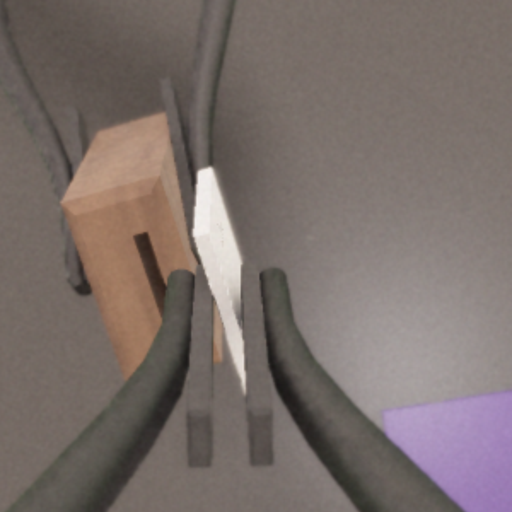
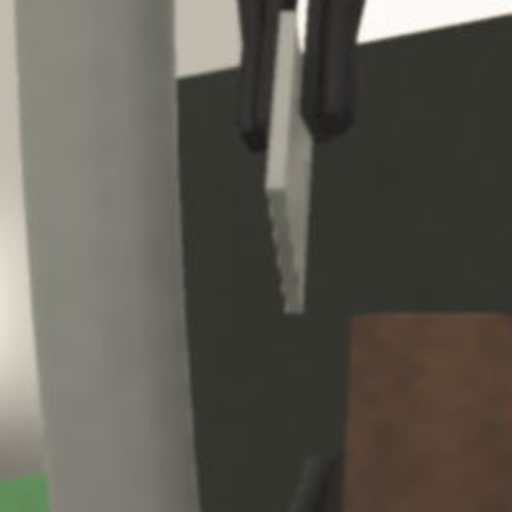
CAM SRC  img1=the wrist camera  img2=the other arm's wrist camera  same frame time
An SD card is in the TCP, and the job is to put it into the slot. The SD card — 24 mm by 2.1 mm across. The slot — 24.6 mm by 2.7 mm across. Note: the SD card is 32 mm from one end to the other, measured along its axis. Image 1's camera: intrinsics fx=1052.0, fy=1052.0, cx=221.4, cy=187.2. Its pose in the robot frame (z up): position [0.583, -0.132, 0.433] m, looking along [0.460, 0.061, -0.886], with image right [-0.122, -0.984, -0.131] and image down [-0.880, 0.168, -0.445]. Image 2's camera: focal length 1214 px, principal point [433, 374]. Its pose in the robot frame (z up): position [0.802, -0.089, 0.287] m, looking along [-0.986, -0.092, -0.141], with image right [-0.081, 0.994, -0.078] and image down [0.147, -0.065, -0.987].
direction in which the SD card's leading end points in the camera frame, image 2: [0.02, 0.82, -0.57]
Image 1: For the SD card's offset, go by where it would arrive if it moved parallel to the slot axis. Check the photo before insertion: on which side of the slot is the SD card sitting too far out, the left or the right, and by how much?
The right, 10 mm
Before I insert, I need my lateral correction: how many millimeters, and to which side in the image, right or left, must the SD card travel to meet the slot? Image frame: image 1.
10 mm, left
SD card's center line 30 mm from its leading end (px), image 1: [228, 312]
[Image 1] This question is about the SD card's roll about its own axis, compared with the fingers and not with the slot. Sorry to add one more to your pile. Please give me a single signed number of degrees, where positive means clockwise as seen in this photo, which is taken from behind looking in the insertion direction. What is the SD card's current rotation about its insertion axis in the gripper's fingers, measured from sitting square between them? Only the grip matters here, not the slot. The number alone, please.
-15.7
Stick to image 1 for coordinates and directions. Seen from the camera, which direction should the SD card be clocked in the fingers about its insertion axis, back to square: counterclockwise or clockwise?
clockwise
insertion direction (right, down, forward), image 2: [0.00, 0.81, -0.58]
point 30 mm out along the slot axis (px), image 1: [148, 374]
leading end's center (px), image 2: [285, 255]
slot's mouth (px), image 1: [161, 296]
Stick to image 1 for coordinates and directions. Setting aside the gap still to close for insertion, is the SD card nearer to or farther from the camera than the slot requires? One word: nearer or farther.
nearer
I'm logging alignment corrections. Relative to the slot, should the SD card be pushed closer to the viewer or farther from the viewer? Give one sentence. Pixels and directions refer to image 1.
It should be pushed farther from the viewer.
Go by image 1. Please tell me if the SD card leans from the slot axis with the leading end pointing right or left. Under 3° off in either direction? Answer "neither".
neither
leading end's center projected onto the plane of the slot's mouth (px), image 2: [276, 348]
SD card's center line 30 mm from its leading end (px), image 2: [296, 90]
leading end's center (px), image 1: [227, 239]
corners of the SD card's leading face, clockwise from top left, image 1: [198, 171], [211, 167], [254, 305], [242, 309]
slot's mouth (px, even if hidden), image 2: [410, 405]
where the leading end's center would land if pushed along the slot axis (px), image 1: [227, 210]
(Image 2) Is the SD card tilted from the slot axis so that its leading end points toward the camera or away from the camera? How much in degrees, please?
away, 0.6°
